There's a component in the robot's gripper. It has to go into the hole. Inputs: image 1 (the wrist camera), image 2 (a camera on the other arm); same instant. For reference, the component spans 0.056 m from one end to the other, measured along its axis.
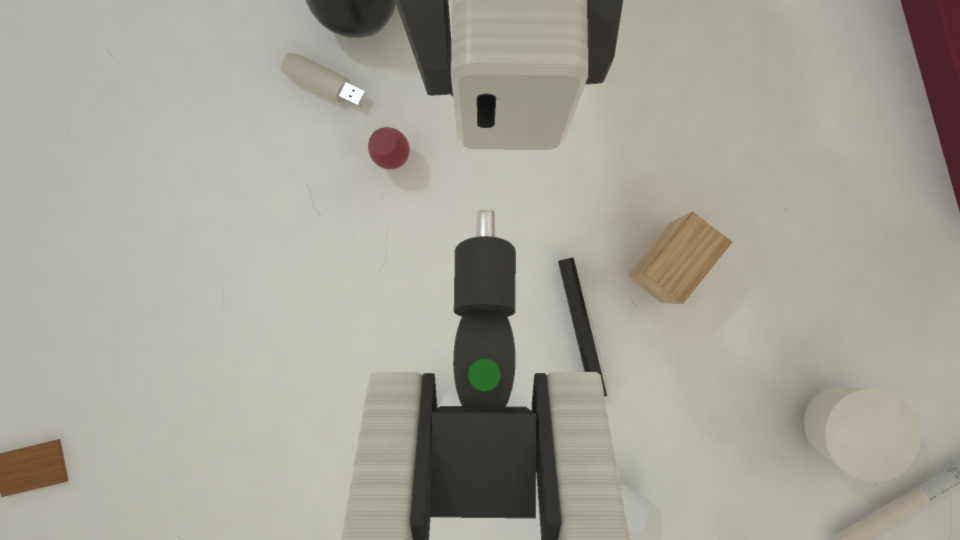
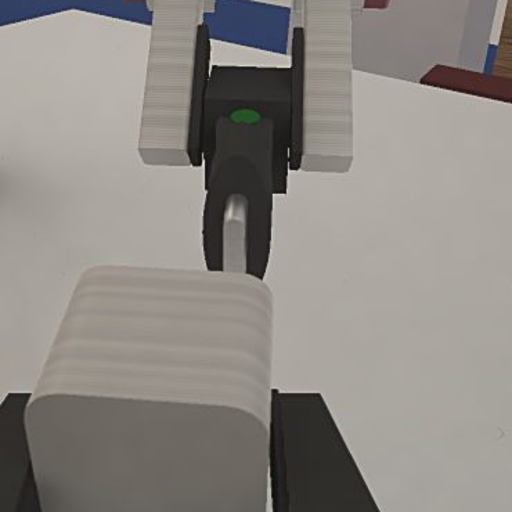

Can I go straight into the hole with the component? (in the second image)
Yes. It's lined up and straight, so guide it straight in.
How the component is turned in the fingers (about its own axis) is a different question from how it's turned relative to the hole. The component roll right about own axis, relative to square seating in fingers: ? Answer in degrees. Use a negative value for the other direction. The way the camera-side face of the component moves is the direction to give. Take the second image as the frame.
0.0
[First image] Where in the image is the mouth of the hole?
[486, 112]
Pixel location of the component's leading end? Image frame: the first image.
[485, 220]
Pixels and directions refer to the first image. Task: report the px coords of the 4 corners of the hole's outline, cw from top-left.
[476, 93], [496, 94], [494, 128], [477, 127]
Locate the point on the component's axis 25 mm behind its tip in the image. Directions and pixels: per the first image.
[484, 342]
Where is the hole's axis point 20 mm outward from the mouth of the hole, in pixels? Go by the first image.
[485, 203]
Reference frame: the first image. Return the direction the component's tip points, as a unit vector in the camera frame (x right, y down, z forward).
[0.01, -0.99, 0.16]
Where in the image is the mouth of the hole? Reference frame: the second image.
[222, 367]
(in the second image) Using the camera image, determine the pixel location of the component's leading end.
[233, 259]
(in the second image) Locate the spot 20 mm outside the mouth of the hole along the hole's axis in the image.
[232, 273]
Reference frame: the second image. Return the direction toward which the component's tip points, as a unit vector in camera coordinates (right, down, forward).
[-0.09, 0.45, -0.89]
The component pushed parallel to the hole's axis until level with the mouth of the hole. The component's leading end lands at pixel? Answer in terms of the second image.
[221, 366]
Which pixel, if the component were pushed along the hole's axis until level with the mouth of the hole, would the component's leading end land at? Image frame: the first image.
[486, 111]
